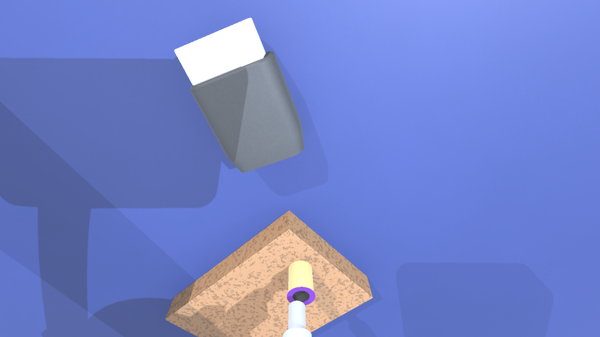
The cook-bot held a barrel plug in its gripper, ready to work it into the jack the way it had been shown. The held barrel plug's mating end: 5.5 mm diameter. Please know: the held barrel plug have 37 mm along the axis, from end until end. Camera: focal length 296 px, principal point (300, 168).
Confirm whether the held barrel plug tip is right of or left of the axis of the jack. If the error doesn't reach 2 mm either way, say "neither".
neither
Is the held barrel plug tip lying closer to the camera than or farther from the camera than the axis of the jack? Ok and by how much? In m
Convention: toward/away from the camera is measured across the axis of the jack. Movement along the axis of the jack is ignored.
0.0006 m farther
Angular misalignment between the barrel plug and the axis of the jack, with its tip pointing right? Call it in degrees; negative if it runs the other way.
0
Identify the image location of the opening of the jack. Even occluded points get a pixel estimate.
(301, 296)
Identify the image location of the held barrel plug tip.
(296, 304)
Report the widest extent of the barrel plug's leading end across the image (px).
11
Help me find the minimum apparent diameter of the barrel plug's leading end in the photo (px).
7
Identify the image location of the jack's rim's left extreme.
(292, 296)
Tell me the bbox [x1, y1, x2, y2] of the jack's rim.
[292, 290, 309, 302]
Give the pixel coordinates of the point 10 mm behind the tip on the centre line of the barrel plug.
(297, 333)
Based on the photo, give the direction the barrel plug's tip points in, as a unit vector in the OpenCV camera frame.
[-0.02, -0.49, 0.87]
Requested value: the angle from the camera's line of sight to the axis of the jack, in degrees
53
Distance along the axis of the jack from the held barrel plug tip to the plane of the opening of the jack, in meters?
0.0025 m
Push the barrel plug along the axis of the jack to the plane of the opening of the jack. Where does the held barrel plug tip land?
(296, 297)
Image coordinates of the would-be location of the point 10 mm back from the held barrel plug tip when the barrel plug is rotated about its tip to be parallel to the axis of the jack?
(297, 333)
